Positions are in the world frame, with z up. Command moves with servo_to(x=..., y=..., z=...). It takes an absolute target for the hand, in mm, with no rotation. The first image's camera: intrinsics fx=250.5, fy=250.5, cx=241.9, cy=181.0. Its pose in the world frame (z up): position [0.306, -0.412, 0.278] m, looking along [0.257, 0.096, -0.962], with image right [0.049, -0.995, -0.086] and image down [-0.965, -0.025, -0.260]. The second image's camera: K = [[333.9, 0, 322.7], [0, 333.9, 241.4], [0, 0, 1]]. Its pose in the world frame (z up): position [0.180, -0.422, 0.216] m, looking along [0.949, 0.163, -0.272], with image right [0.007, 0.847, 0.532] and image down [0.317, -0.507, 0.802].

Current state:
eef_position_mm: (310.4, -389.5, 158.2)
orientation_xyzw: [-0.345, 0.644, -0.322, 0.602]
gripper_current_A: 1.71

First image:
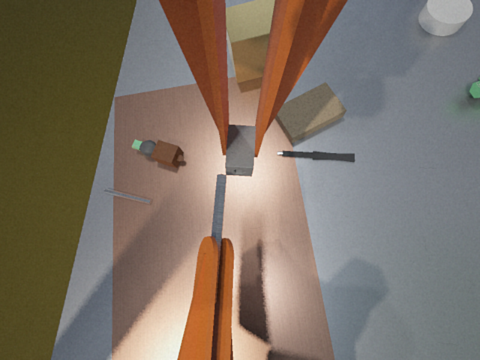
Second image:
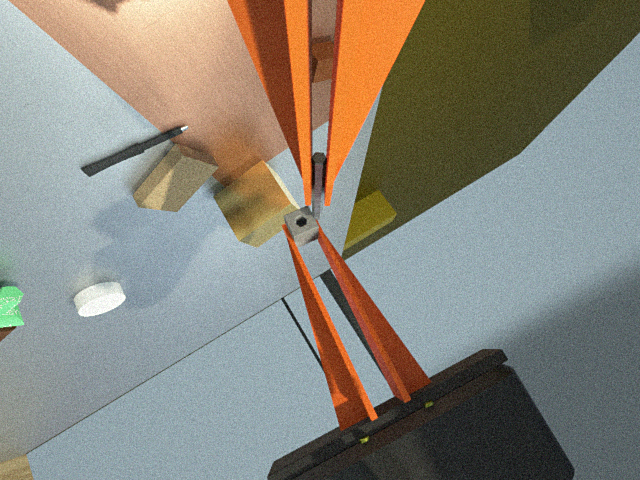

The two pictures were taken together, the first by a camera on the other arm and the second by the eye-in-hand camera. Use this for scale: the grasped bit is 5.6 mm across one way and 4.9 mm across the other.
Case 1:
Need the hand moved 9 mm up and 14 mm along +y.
servo_to(x=310.4, y=-375.5, z=167.2)
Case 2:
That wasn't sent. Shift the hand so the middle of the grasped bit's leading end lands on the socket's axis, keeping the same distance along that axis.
servo_to(x=310.2, y=-397.9, z=155.5)
